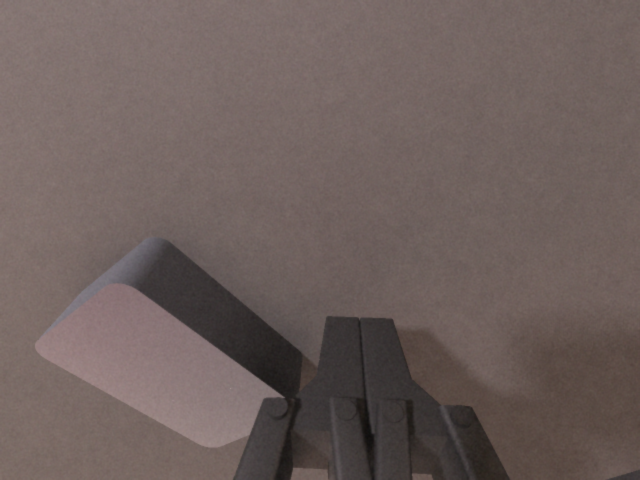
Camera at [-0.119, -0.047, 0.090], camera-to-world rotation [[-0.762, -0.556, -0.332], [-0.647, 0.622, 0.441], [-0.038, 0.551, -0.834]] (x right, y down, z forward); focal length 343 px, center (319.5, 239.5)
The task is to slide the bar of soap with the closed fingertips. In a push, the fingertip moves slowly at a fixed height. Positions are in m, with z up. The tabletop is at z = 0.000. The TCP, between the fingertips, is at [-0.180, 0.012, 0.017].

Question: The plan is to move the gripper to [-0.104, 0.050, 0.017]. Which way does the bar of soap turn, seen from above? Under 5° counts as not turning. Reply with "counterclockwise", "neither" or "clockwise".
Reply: counterclockwise

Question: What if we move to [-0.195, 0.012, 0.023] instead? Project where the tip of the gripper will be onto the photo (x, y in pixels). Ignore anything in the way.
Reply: [393, 374]
